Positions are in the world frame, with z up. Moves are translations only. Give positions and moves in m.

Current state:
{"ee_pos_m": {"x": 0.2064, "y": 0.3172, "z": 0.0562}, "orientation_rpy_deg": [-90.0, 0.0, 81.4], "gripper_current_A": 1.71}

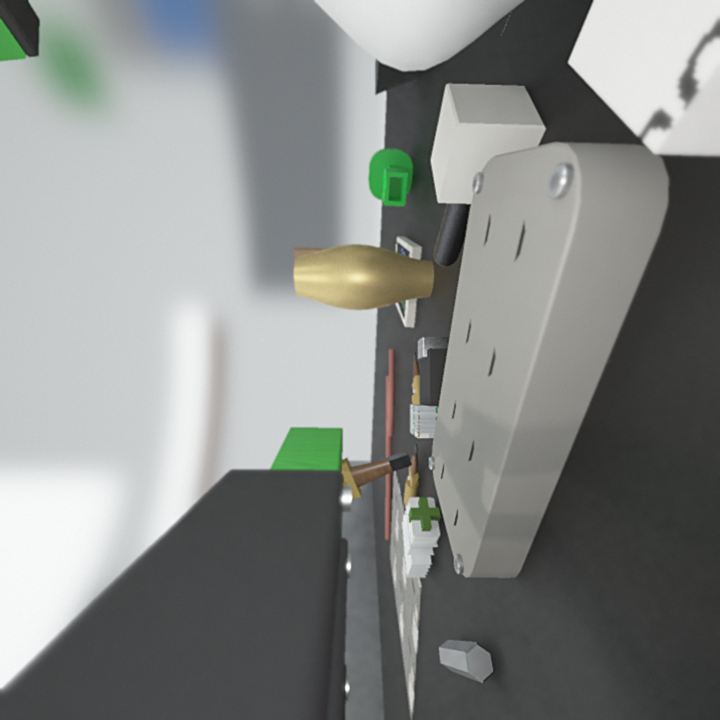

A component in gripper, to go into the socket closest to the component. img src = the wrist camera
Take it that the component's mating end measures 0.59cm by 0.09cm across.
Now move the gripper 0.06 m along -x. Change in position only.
{"x": -0.0600, "y": 0.0000, "z": 0.0000}
